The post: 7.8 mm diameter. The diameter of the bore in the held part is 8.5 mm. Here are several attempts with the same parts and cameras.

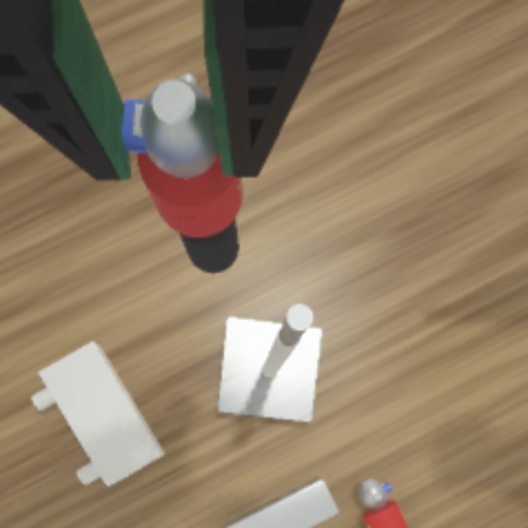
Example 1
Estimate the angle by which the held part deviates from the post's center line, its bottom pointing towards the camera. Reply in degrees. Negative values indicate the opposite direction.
-1
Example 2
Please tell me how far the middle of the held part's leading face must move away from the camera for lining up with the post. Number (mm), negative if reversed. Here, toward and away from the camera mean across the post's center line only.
-12.0
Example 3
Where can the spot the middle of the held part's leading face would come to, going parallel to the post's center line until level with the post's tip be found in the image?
[214, 258]
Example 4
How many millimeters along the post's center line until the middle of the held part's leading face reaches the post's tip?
Unclear from nearly end-on: roughly 0 to 14 mm. A side view would settle it.

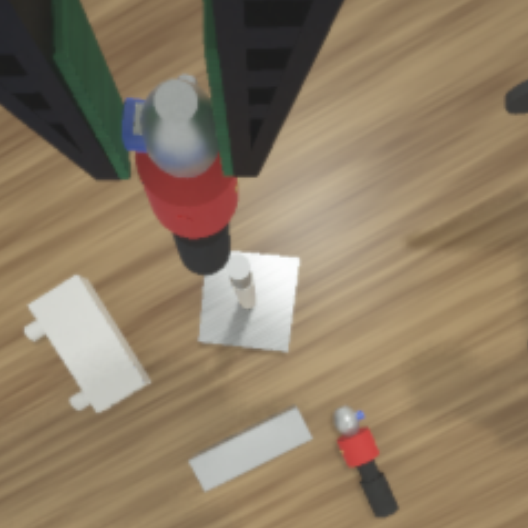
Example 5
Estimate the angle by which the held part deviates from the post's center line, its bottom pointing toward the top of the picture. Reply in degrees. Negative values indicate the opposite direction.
-10
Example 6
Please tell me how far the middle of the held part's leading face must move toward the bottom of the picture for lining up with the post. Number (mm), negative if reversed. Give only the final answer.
1.6
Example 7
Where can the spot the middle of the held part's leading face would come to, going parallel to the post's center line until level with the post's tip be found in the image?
[211, 261]
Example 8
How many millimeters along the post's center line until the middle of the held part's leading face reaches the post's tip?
Unclear from nearly end-on: roughly 6 to 25 mm. A side view would settle it.

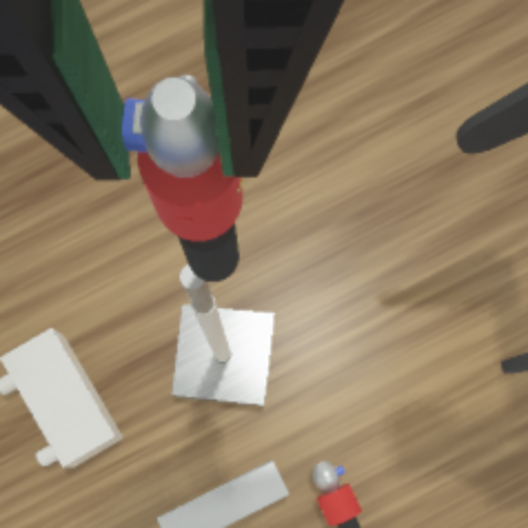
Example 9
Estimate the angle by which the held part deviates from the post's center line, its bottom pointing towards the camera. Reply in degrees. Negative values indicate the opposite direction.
0
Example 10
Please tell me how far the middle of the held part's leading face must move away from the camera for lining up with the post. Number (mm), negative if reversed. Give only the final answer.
2.6
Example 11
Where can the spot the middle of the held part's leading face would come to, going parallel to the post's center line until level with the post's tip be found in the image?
[218, 277]
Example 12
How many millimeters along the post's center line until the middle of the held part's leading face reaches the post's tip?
16.4 mm

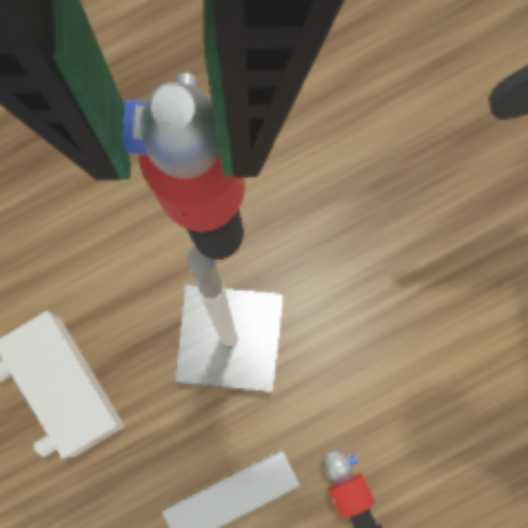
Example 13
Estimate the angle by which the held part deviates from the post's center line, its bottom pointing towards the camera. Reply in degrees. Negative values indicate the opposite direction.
-4
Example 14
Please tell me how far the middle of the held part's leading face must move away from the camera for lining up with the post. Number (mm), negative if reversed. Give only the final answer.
-5.5
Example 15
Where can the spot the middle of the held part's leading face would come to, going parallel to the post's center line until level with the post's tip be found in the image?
[218, 234]
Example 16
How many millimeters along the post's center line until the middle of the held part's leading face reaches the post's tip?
0.7 mm

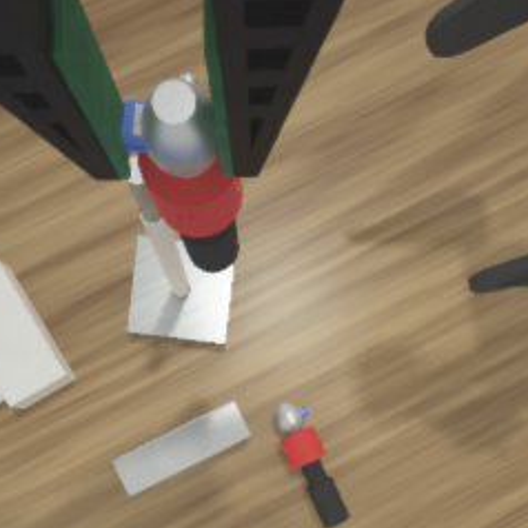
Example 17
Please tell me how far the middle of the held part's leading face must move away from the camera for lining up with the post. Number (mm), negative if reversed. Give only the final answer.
27.0
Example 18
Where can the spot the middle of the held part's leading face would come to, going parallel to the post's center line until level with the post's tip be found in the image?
[213, 250]
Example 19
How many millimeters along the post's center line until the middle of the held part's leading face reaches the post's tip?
2.0 mm

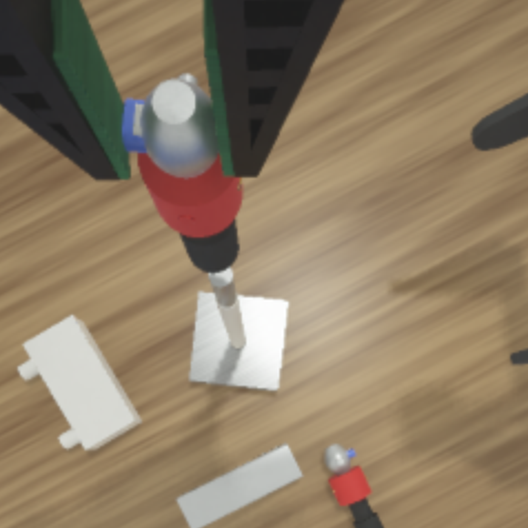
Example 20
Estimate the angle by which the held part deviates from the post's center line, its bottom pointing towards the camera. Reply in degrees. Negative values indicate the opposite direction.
0
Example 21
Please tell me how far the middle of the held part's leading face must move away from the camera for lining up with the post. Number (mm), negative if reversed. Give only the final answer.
0.0
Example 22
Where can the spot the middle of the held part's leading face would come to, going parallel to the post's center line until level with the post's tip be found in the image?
[220, 275]
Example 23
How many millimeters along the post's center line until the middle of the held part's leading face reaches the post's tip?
25.5 mm

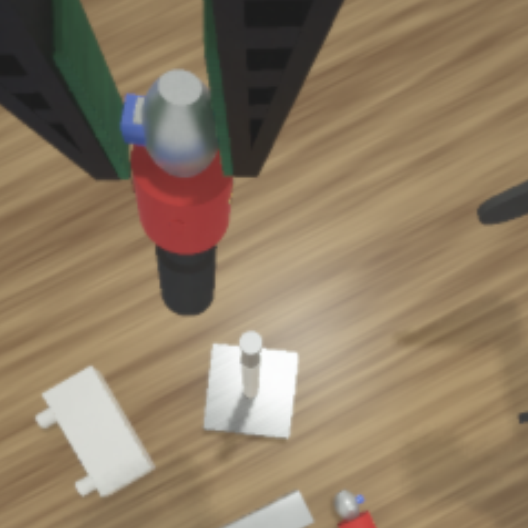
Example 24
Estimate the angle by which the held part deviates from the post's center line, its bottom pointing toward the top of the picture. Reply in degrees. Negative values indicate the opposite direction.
-11
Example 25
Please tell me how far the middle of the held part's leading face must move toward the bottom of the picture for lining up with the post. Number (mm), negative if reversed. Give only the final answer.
4.9
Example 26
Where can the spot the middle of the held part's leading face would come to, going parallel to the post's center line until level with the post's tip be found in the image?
[200, 328]
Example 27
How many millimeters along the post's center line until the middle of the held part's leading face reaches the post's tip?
Unclear from nearly end-on: roughly 24 to 44 mm. A side view would settle it.
